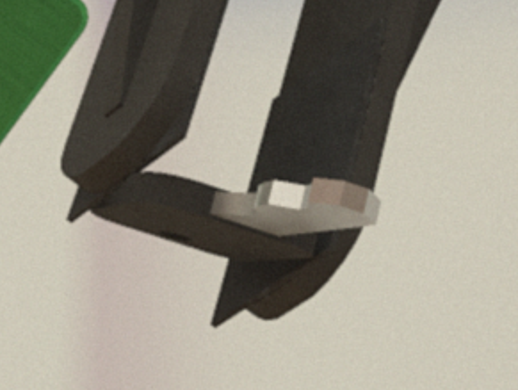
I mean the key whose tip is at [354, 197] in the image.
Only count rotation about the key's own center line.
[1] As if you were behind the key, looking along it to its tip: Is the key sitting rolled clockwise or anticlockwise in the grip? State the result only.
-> Clockwise
